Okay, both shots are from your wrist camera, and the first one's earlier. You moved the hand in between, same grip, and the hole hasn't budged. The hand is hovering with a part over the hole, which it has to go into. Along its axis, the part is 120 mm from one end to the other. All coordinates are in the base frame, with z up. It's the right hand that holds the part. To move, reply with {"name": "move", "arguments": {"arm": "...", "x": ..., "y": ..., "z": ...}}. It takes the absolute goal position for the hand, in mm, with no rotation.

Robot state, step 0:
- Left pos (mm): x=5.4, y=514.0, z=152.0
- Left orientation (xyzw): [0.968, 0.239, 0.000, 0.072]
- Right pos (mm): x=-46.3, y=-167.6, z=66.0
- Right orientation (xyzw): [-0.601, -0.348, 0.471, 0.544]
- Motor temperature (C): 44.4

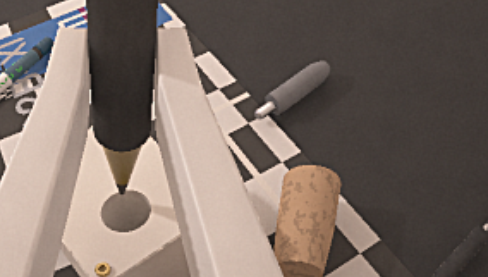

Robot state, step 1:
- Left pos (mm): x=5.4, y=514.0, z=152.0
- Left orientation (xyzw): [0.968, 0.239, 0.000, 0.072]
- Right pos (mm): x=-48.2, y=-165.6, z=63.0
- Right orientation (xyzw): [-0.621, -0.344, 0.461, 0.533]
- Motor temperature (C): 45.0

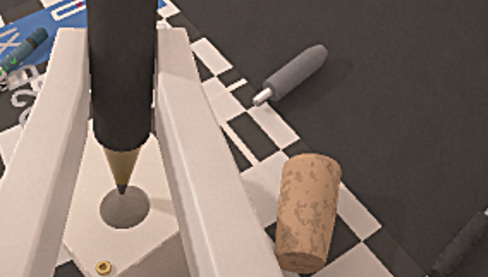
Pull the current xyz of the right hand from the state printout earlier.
x=-48.2, y=-165.6, z=63.0
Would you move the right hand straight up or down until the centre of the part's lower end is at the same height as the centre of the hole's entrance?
{"name": "move", "arguments": {"arm": "right", "x": -48.2, "y": -165.6, "z": 61.4}}
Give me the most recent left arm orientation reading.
[0.968, 0.239, 0.000, 0.072]
